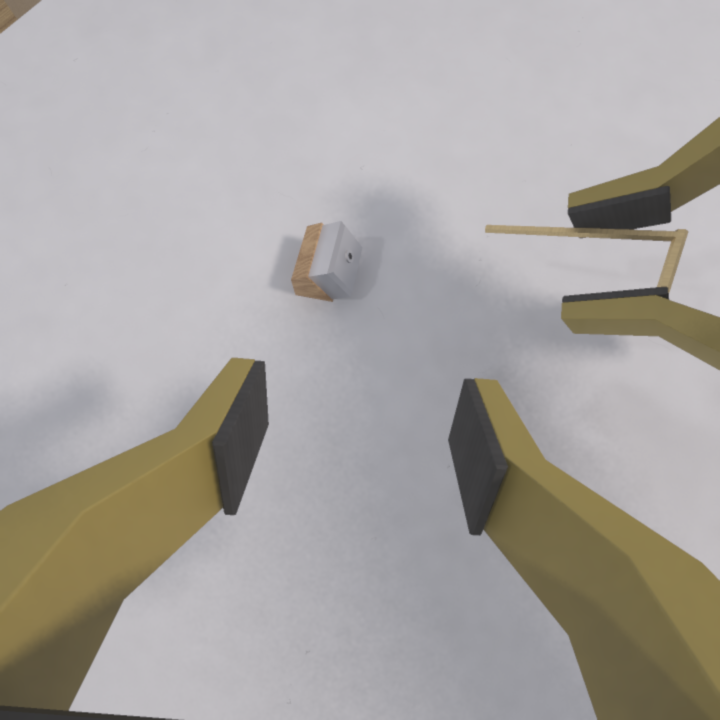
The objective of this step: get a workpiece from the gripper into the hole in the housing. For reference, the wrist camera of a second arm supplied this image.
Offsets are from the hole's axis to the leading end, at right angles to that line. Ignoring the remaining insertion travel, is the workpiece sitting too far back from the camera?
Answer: No.
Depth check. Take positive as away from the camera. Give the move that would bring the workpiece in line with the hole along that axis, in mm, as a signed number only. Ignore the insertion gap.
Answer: +3.3
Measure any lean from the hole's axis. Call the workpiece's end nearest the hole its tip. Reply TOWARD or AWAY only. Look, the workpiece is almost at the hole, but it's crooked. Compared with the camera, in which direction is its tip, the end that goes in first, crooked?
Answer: AWAY
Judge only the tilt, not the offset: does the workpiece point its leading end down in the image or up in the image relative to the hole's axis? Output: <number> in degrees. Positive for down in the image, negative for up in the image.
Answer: -12.0
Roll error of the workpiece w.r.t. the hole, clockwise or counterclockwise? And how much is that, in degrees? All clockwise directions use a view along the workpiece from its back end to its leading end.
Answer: Hard to tell from this view: probably between 23.0° clockwise and 29.0° counterclockwise. A closer look or another angle would help.
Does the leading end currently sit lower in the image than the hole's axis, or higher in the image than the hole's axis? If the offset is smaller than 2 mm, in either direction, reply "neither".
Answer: neither
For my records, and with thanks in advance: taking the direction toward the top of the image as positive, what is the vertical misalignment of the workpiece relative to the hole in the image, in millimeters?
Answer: +1.0 mm
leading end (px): [486, 228]
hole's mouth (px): [350, 256]
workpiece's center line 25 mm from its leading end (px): [548, 231]
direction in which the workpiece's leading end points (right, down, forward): [-0.77, -0.24, 0.59]
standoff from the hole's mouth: 71.5 mm
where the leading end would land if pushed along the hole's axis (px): [346, 254]
